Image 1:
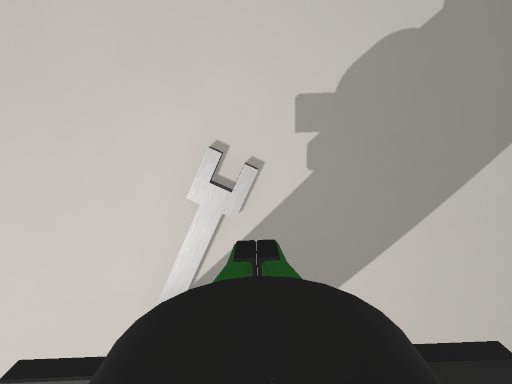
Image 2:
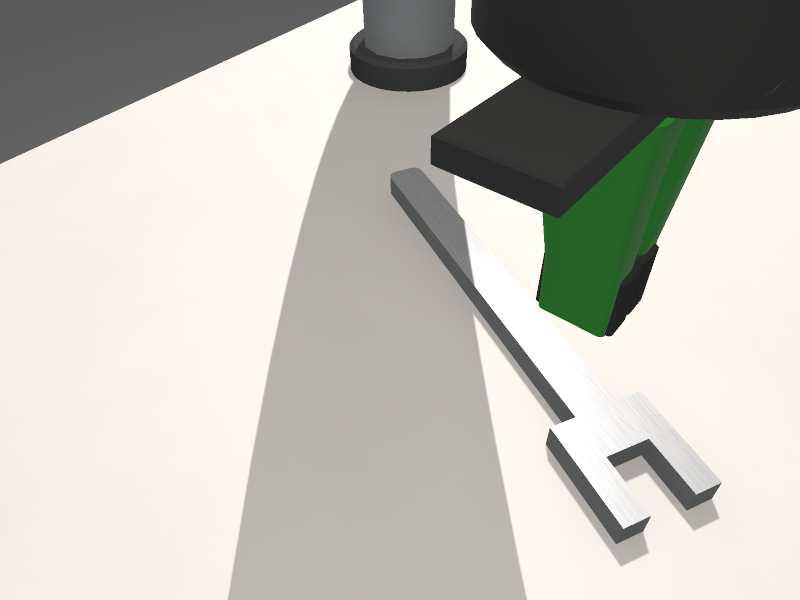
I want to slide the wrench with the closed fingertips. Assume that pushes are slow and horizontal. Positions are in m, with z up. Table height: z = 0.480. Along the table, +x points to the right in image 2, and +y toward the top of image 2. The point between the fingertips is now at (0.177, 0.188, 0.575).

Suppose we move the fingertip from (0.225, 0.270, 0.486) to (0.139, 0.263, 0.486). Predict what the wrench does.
It slides, and turns clockwise by about 20° (seen from above).
